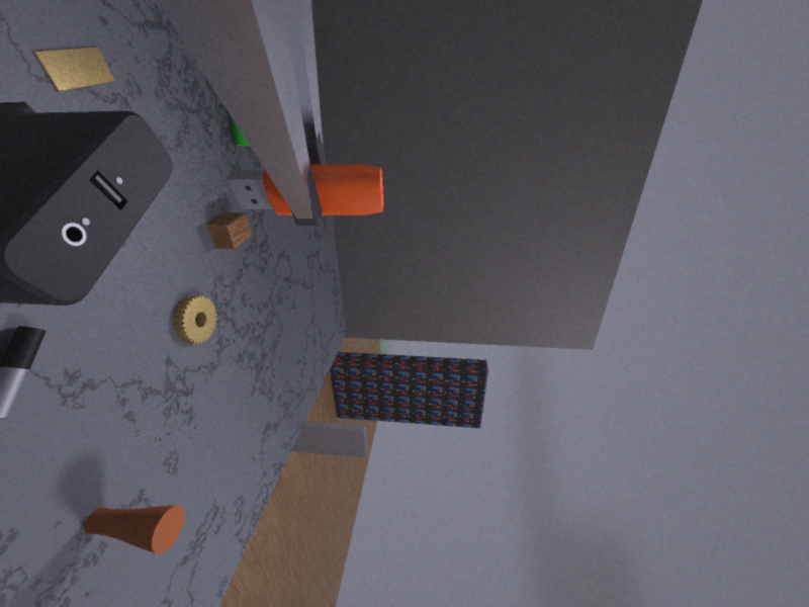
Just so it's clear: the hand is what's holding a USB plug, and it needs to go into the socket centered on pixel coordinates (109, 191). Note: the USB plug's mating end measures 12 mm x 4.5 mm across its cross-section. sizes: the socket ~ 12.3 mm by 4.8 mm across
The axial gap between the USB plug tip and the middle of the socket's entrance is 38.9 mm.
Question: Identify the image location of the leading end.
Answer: [235, 190]

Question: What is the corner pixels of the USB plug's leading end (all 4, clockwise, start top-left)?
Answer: [229, 170], [244, 201], [241, 209], [225, 178]

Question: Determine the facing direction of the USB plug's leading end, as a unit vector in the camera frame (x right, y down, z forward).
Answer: [-1.00, 0.00, 0.00]

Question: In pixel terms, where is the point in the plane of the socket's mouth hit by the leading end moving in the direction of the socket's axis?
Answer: [128, 190]

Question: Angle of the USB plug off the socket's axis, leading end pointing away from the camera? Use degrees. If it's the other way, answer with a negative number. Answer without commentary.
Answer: -6

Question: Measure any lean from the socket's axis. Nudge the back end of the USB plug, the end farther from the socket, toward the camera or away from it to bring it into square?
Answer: Toward the camera

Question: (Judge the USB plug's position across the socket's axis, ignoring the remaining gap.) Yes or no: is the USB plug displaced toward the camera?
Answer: No

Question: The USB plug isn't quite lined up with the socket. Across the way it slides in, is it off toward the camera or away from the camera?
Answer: away

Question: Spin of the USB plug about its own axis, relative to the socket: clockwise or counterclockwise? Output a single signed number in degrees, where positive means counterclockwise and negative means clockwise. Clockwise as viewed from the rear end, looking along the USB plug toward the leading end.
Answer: -2

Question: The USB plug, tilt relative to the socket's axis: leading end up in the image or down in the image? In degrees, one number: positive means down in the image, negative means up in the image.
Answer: 0

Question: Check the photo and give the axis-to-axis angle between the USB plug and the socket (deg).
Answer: 6
